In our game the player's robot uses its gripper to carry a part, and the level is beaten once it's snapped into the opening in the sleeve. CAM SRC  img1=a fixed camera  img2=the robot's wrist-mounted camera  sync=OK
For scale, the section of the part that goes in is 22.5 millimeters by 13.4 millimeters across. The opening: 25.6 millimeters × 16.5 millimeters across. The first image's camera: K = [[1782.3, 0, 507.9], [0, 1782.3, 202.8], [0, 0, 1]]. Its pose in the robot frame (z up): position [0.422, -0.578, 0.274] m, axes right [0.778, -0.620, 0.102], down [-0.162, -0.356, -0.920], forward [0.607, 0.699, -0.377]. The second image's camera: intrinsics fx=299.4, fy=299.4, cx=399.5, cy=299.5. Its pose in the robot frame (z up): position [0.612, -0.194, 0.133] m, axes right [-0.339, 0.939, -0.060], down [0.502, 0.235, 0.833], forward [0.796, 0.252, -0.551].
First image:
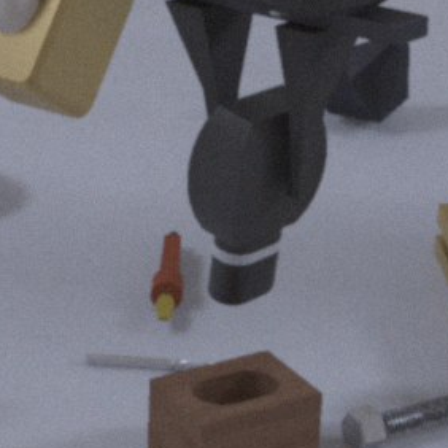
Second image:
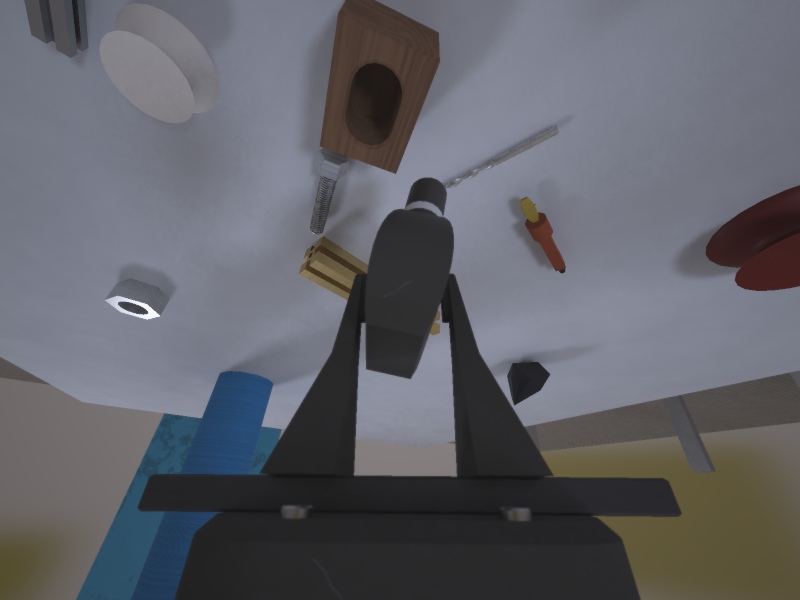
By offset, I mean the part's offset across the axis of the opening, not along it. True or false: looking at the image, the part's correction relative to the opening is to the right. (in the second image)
False
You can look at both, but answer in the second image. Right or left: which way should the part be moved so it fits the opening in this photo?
left
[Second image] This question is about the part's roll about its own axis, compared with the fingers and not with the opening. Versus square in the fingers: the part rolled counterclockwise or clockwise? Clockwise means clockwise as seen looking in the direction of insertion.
Clockwise
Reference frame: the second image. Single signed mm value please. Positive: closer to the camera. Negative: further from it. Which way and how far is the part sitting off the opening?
-23.0
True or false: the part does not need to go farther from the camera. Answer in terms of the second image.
True
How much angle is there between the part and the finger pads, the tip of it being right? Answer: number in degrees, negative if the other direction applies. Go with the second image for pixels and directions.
11
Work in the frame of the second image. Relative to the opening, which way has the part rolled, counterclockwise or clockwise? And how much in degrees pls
15 degrees counterclockwise
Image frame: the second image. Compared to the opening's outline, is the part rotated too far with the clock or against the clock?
against
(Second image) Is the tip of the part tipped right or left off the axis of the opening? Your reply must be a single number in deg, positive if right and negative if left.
8
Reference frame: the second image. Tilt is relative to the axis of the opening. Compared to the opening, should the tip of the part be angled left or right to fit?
Left.
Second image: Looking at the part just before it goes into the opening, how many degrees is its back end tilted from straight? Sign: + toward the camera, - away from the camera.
+2°
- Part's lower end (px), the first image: (240, 289)
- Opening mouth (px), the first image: (236, 385)
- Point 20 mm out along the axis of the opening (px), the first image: (239, 322)
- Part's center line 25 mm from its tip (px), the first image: (250, 217)
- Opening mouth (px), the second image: (372, 109)
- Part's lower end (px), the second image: (426, 203)
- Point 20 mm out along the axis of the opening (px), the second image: (365, 142)
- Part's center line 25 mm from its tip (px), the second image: (415, 250)
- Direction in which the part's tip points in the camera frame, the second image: [0.19, -0.79, 0.58]
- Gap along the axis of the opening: 15.1 mm
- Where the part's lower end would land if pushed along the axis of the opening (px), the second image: (426, 178)
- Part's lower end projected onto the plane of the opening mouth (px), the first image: (238, 334)
